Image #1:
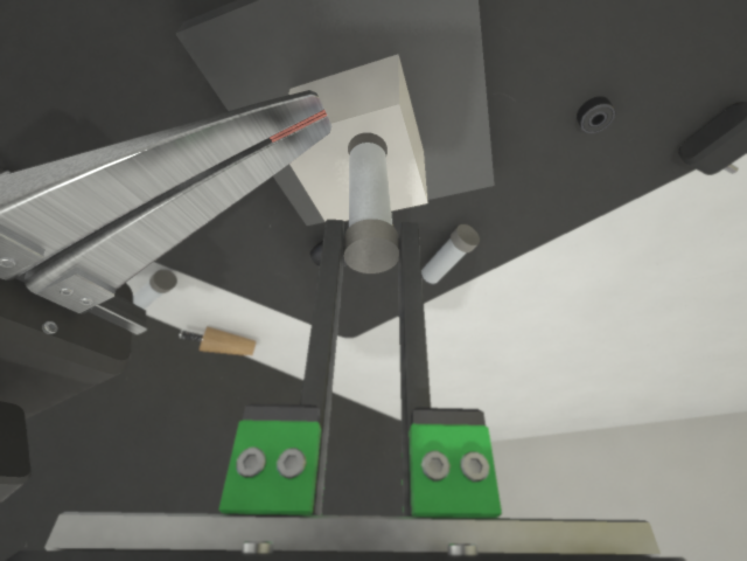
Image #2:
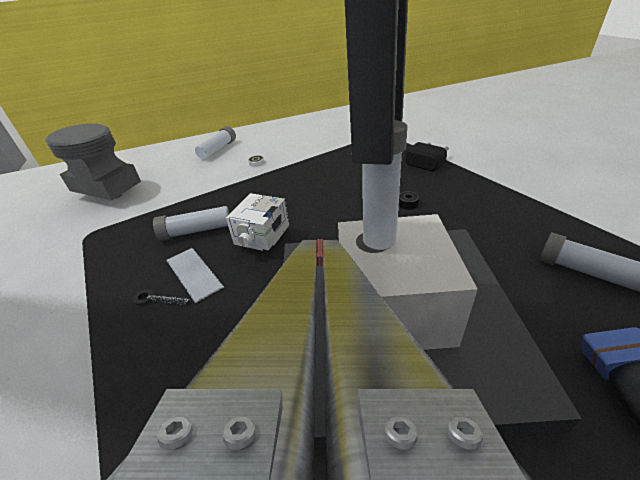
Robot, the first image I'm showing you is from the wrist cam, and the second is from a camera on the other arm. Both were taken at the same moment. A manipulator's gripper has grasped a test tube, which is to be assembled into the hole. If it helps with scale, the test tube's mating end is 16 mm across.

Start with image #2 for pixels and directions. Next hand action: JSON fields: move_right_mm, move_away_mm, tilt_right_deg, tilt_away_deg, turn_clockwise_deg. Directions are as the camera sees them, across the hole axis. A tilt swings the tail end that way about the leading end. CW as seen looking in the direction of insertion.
{"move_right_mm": -3.1, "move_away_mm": 0.5, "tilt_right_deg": 1, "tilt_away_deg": -4, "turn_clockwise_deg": 0}

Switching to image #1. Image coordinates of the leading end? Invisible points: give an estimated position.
[367, 157]

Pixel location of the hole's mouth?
[367, 150]

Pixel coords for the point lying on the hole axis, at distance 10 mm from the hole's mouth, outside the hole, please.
[366, 165]

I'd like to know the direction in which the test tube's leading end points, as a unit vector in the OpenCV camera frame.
[-0.05, -0.80, 0.60]

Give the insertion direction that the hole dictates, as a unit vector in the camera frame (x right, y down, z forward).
[0.02, -0.81, 0.58]

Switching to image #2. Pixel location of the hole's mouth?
[373, 241]

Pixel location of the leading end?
[379, 241]

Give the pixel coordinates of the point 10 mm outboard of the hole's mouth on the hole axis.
[373, 225]

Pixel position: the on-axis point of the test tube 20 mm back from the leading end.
[380, 205]

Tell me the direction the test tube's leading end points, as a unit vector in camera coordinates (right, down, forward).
[0.08, 0.82, 0.57]

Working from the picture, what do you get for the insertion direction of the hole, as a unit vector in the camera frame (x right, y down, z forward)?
[0.08, 0.78, 0.63]

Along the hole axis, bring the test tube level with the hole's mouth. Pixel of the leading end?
[379, 242]

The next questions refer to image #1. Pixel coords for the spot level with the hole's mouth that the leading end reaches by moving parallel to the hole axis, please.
[367, 156]

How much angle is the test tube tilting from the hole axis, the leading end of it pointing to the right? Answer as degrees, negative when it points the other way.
-3.7
